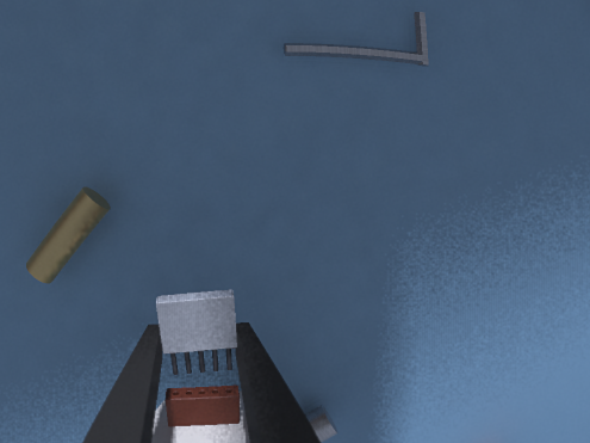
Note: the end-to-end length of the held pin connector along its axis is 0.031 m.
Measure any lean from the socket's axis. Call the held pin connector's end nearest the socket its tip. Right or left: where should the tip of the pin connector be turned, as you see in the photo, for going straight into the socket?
left

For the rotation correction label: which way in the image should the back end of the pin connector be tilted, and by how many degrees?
Right, 3°

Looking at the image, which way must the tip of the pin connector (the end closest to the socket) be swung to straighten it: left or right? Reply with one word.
left
